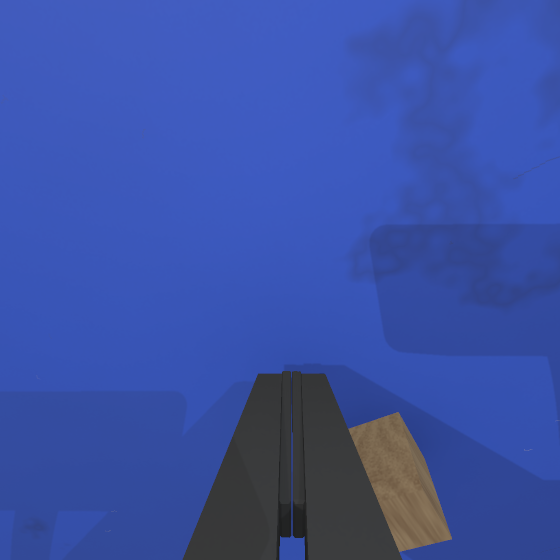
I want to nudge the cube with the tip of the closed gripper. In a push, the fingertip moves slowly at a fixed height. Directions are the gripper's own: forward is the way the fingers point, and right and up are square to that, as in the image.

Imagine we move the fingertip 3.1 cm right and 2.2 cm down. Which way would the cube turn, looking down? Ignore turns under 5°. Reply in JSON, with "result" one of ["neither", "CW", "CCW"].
{"result": "CW"}

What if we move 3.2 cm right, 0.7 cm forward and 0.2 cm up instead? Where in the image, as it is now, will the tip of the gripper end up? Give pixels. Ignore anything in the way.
(411, 364)

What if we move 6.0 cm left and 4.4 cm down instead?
(106, 488)

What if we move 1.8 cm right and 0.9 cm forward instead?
(354, 363)

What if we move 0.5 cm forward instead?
(291, 374)

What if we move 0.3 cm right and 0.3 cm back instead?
(302, 396)

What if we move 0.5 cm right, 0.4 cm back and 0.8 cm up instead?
(313, 375)
